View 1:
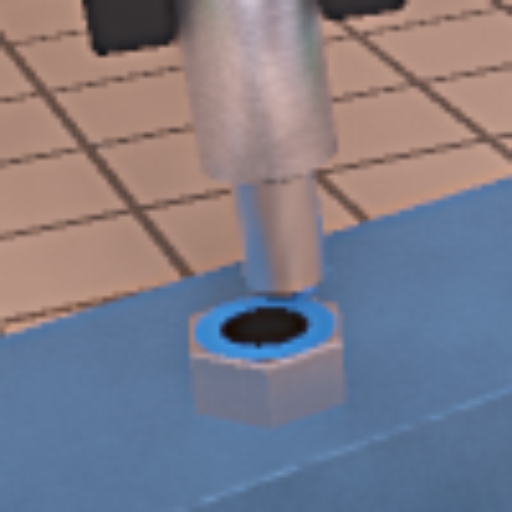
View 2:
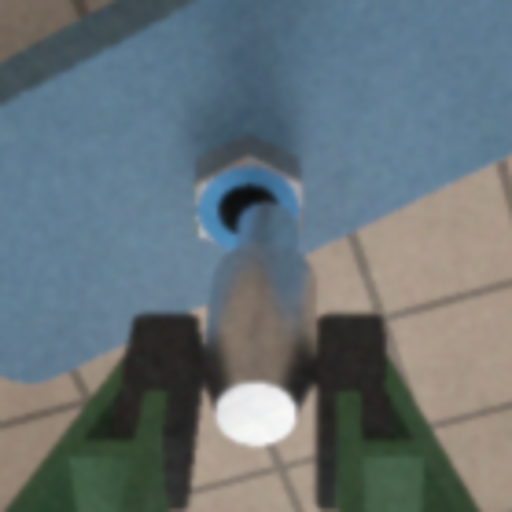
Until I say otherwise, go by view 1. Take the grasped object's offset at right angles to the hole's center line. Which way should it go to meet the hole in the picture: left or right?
Left
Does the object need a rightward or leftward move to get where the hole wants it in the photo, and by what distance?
Leftward, 2.7 mm
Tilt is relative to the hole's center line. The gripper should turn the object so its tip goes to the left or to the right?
So the tip goes to the left.
